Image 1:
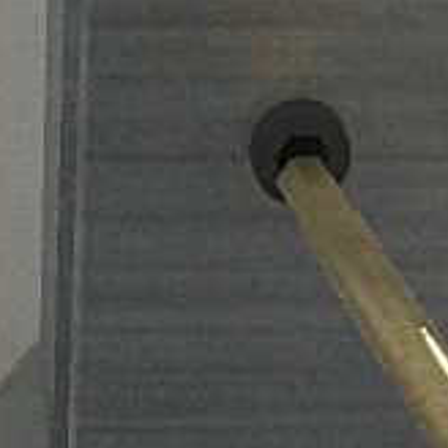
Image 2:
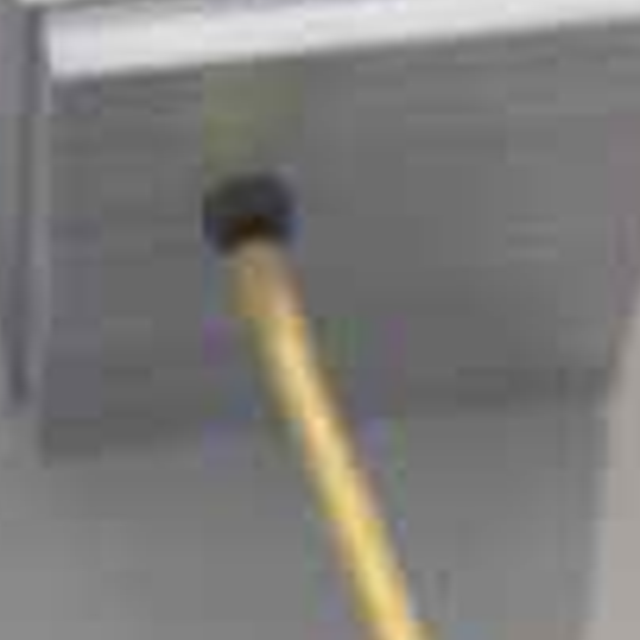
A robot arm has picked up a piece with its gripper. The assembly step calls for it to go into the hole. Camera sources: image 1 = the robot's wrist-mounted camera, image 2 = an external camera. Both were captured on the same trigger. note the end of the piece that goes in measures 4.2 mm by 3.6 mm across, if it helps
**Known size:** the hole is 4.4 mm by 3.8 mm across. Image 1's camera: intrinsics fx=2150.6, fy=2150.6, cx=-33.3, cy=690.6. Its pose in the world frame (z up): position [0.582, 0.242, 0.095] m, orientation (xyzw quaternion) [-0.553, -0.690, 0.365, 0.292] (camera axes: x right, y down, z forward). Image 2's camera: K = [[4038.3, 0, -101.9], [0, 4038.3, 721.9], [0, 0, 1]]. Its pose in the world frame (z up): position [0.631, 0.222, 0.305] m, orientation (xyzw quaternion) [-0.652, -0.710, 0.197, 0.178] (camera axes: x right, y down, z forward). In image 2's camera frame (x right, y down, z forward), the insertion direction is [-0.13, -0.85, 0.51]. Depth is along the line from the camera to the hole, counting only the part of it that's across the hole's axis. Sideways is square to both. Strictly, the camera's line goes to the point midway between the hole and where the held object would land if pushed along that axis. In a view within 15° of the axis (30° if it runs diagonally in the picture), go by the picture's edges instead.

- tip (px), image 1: x=301, y=178
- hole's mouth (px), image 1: x=302, y=158
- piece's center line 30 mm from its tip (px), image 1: x=413, y=355
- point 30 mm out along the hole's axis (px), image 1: x=361, y=324
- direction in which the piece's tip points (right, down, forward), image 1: [-0.12, -0.58, 0.81]
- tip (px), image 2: x=252, y=253
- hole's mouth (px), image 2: x=251, y=229
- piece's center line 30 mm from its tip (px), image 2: x=361, y=548
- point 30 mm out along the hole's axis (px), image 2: x=318, y=526
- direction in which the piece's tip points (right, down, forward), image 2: [-0.25, -0.84, 0.48]
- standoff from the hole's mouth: 2 mm
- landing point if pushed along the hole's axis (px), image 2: x=248, y=236
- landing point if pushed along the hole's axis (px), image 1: x=298, y=170
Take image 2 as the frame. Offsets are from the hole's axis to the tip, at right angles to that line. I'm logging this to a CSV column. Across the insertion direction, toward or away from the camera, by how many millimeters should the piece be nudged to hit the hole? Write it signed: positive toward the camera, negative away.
1
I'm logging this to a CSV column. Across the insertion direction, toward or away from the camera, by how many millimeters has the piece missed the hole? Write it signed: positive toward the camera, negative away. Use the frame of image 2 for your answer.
-1
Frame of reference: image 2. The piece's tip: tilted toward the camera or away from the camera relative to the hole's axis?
toward
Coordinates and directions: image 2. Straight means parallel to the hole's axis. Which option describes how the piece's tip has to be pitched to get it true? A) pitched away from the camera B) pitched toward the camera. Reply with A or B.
A
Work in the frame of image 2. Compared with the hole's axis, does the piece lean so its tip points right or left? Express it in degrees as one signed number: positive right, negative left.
-6
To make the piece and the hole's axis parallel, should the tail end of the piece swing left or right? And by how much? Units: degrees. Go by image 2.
left, 6°
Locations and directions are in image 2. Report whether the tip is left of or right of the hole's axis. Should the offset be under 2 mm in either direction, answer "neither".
neither
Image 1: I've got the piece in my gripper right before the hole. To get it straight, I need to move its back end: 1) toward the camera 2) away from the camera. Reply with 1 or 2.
1
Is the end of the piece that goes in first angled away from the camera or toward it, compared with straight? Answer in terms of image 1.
toward
